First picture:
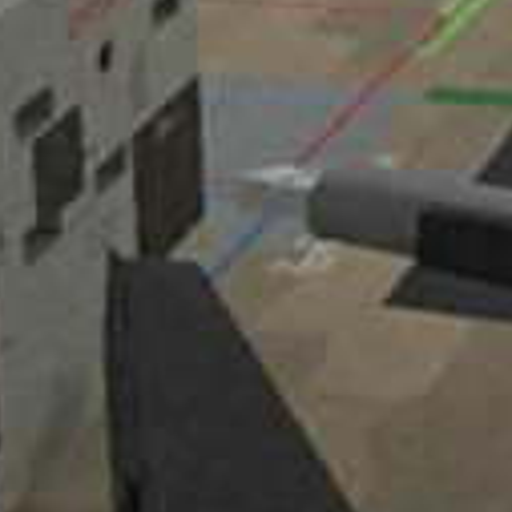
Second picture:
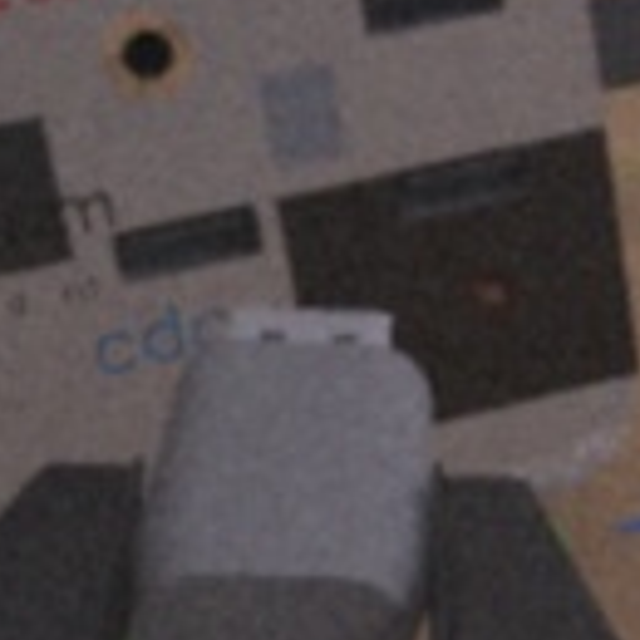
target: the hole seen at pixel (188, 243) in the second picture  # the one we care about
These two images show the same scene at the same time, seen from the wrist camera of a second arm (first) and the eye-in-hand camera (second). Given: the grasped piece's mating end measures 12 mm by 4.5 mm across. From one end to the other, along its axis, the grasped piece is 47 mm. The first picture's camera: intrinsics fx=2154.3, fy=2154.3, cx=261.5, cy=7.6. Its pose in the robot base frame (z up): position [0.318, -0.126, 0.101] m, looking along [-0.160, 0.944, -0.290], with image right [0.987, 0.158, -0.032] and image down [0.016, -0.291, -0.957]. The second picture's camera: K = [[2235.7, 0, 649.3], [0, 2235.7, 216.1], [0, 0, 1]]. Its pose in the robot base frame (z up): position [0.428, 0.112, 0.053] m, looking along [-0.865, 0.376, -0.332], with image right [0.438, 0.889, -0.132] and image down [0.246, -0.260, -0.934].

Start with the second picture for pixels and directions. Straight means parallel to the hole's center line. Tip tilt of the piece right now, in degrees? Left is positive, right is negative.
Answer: -11.9°
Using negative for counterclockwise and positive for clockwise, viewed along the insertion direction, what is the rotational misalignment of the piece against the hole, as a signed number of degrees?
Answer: +12.3°
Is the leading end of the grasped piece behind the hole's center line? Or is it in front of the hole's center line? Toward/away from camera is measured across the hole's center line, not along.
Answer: Behind
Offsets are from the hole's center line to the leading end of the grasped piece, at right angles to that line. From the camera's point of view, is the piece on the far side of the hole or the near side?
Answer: The far side
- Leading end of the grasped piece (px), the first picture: (259, 185)
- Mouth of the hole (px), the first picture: (111, 170)
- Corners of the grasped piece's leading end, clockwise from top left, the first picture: (239, 175), (281, 165), (279, 196), (236, 207)
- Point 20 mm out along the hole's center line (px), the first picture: (247, 182)
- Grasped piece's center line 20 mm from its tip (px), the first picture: (387, 209)
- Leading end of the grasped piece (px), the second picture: (311, 336)
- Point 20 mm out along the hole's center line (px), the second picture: (217, 321)
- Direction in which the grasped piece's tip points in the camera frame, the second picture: [-0.09, -0.33, 0.94]
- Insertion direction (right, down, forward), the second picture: [-0.30, -0.28, 0.91]
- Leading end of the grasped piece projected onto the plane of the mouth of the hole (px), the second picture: (274, 261)
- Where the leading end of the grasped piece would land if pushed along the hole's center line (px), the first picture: (129, 174)
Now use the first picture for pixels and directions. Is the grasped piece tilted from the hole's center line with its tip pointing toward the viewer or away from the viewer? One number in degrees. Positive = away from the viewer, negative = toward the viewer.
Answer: 11.1
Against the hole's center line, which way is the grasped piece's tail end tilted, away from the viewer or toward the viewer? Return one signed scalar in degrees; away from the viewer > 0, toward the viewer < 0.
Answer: -11.1
